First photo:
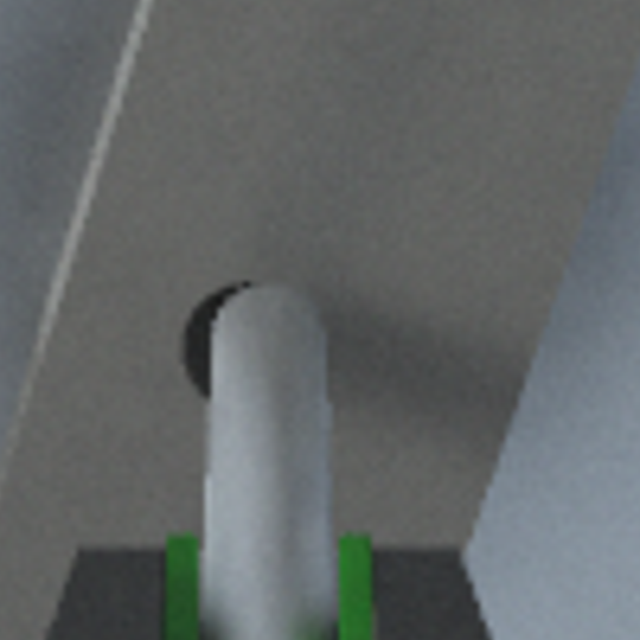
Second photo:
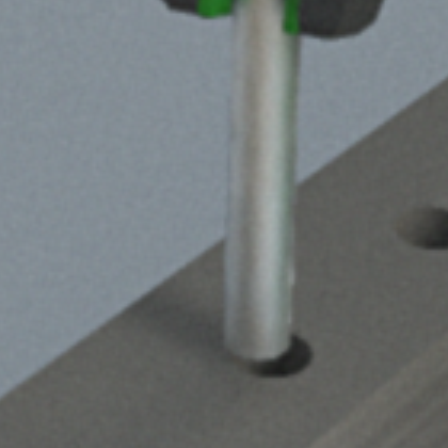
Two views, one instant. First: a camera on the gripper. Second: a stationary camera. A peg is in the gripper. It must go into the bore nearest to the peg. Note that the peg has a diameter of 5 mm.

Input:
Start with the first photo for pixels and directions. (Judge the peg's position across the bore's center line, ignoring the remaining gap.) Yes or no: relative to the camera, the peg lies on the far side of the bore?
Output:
No

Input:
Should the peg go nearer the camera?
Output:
No

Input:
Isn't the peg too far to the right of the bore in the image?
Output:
Yes
